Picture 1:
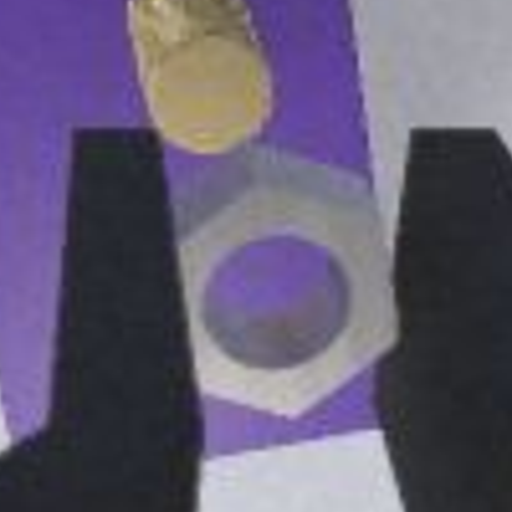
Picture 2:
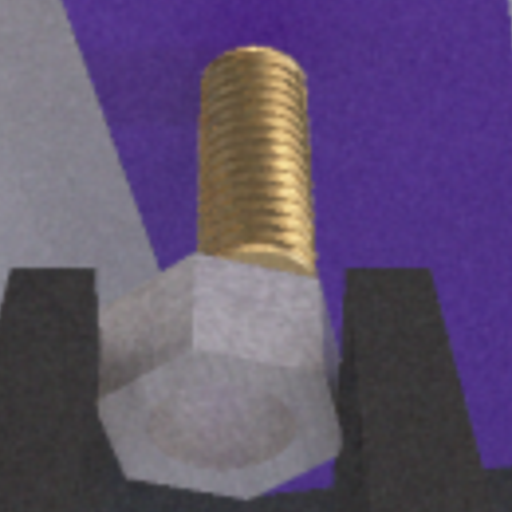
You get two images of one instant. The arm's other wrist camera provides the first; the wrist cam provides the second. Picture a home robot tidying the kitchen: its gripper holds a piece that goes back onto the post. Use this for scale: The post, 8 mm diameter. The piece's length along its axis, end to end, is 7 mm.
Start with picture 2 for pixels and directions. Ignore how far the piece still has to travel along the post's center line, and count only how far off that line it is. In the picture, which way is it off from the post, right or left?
left

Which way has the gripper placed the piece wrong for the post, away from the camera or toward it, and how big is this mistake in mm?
Toward the camera, 6.7 mm.

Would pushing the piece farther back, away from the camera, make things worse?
No
